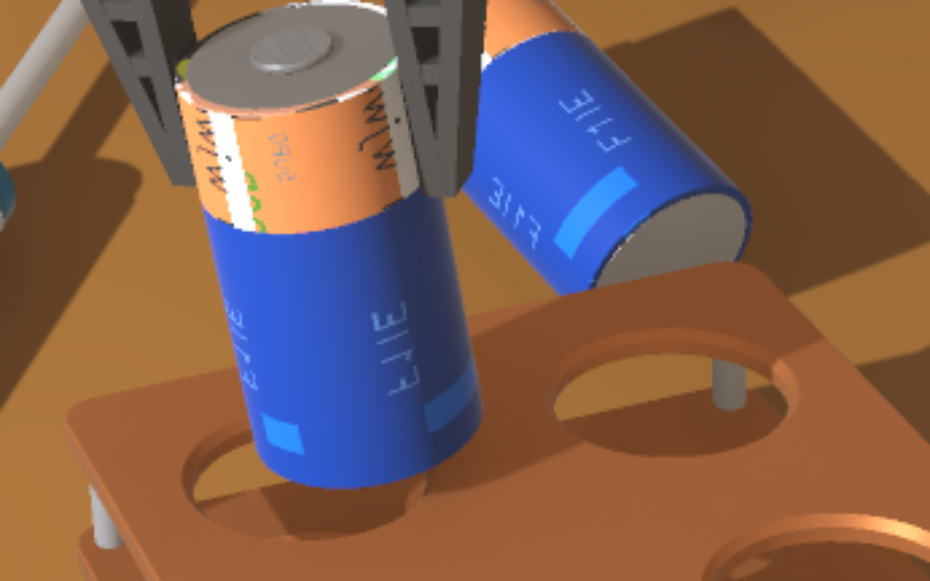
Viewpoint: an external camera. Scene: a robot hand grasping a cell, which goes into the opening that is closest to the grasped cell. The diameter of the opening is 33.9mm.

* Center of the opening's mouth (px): [308, 471]
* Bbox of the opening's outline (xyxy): [191, 410, 426, 535]
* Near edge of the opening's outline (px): [311, 535]
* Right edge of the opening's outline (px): [426, 465]
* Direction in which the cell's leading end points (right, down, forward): [0.24, 0.85, 0.46]
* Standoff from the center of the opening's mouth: 0.0050 m
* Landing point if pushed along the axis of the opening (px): [370, 455]
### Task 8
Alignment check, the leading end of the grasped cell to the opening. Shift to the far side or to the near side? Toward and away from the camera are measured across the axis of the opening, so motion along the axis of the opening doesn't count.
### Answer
Near side
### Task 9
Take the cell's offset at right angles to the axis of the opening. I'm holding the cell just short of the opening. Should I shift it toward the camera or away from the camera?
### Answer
I should shift it toward the camera.
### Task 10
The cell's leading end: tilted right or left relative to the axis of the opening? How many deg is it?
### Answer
Right, 7°
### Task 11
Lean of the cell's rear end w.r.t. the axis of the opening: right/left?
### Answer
Left
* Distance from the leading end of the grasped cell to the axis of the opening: 0.0096 m
